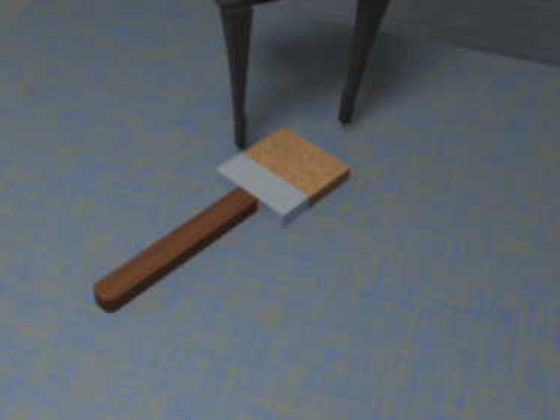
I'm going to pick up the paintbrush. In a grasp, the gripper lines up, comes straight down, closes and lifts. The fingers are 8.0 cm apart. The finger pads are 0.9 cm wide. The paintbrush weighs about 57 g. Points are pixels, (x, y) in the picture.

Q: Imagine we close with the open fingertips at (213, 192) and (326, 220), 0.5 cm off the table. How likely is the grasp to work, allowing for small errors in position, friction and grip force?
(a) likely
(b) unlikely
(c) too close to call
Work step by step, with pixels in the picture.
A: Way in: clear.
The fingers overlap it by 0.8 cm from their tips.
Width at the pads: 4.8 cm
Once gripped, the pads press on it about 25° from head-on.
Weight: about 57 g
Center of mass: (246, 199), 0.9 cm horizontally from the middle of where it's gripped
The pads can hold that.
Answer: a
